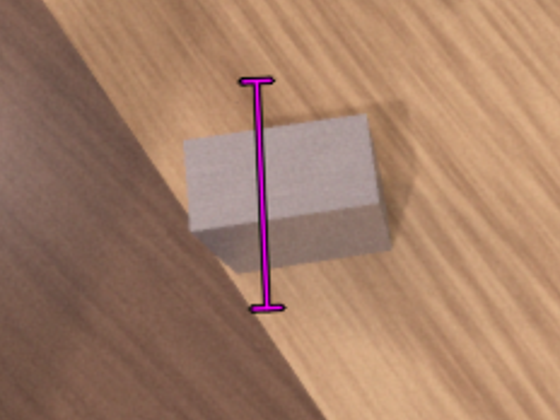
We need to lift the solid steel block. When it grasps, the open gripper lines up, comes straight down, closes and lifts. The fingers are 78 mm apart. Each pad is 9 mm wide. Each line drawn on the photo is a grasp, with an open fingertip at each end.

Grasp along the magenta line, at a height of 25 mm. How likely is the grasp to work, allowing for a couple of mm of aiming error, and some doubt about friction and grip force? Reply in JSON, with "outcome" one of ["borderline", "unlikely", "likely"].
{"outcome": "likely"}
